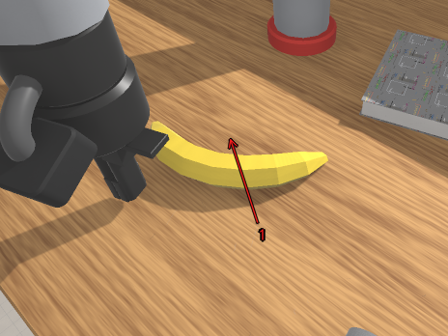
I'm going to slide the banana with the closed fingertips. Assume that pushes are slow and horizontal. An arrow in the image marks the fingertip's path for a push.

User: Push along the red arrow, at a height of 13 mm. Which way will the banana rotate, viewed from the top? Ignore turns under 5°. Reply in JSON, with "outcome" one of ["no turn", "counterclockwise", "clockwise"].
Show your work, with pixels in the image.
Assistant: The push goes from (257, 222) to (230, 139).
In the image, it goes mostly up.
The center of mass is at (222, 161).
The push's line passes right of the center of mass.
Pushing up, right of the center of mass, turns it counterclockwise.
Answer: {"outcome": "counterclockwise"}
